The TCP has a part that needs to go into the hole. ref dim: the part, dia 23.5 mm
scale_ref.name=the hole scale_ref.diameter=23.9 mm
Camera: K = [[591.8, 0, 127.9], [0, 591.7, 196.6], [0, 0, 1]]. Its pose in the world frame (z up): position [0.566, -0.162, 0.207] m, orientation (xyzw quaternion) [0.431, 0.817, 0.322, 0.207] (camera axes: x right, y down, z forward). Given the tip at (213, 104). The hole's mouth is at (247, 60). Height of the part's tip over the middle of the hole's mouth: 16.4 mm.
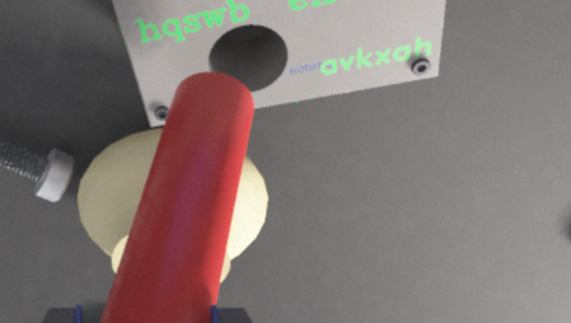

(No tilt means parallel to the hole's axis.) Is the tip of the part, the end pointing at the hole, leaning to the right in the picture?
Yes
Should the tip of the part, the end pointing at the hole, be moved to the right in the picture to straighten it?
No
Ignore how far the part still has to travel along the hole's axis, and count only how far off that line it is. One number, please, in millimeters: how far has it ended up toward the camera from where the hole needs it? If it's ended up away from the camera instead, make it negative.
-2.6 mm
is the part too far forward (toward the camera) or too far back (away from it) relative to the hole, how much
too far back, 2.6 mm
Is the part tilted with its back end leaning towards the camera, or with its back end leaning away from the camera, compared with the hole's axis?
Away
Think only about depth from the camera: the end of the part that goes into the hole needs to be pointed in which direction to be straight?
Away from the camera
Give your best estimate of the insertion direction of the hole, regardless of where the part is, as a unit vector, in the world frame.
[0.00, 0.00, -1.00]
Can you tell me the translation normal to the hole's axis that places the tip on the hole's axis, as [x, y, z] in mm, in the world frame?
[-9.9, 6.2, 0.0]
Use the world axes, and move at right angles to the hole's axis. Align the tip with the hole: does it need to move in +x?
No
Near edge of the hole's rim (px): (244, 25)
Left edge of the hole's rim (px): (208, 66)
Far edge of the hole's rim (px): (250, 92)
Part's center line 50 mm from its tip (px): (177, 241)
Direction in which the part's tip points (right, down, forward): [0.26, -0.76, 0.60]
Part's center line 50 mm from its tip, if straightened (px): (222, 232)
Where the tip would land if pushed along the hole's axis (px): (211, 72)
